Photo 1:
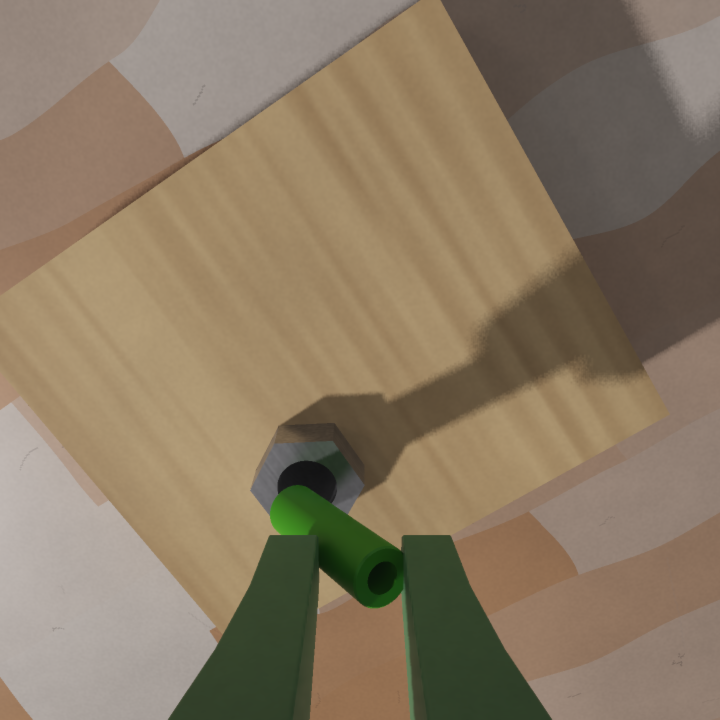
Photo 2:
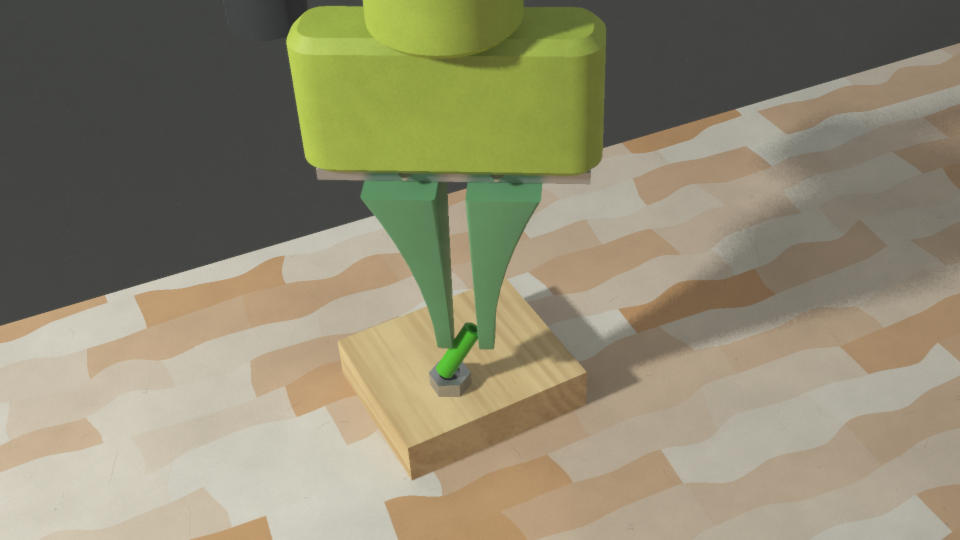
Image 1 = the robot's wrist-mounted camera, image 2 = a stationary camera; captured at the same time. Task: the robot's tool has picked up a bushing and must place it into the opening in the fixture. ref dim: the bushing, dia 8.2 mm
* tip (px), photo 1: [294, 510]
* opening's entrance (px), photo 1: [307, 487]
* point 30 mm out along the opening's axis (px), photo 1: [289, 606]
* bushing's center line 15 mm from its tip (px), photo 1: [339, 545]
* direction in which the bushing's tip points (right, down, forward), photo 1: [-0.50, -0.14, 0.85]
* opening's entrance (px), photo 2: [449, 372]
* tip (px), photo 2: [444, 371]
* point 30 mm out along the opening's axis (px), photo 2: [445, 322]
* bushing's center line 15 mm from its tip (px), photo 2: [460, 347]
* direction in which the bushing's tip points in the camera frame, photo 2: [-0.47, 0.72, 0.51]
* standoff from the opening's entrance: 0.31 cm
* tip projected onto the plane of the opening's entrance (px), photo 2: [444, 376]
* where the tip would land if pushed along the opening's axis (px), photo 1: [295, 500]

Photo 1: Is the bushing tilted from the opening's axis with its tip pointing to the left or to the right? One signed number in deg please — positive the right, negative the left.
-28

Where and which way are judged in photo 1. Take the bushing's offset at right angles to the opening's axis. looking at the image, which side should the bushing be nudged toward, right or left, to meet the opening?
right

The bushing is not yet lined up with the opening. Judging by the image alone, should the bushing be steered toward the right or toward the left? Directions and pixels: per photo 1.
Toward the right

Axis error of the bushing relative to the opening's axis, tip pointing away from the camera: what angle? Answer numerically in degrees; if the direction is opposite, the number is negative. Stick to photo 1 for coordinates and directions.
+14

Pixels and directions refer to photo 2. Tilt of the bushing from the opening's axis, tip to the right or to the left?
left

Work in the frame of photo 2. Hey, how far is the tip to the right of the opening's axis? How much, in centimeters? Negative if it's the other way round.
-0.22

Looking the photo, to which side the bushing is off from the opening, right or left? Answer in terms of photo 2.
Left
